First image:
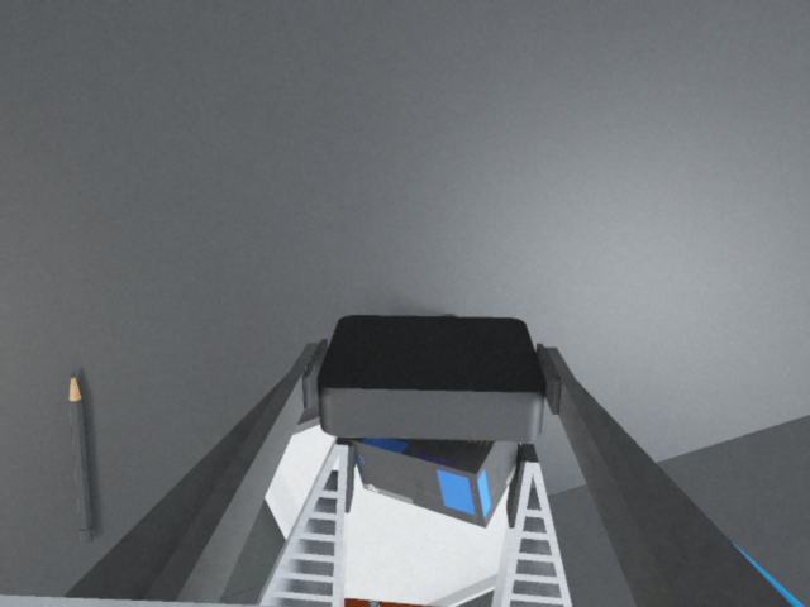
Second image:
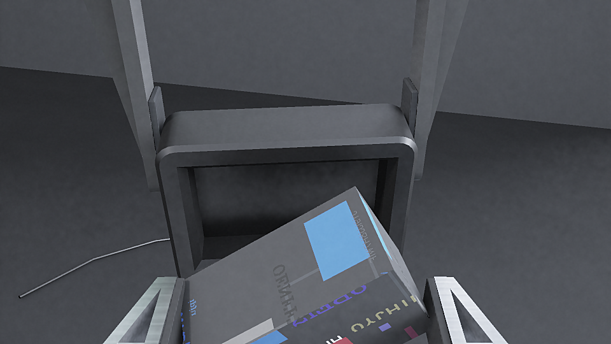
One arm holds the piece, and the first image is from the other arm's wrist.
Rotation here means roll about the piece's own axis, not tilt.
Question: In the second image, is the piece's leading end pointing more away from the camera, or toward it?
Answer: away
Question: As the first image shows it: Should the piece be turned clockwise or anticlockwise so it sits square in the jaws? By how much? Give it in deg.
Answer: anticlockwise, 27°
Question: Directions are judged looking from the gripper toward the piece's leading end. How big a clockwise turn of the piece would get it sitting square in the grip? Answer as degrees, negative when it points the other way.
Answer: 27
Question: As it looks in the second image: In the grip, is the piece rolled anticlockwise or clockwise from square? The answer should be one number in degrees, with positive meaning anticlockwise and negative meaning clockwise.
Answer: 27
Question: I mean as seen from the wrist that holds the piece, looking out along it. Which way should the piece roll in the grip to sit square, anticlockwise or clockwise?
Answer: clockwise
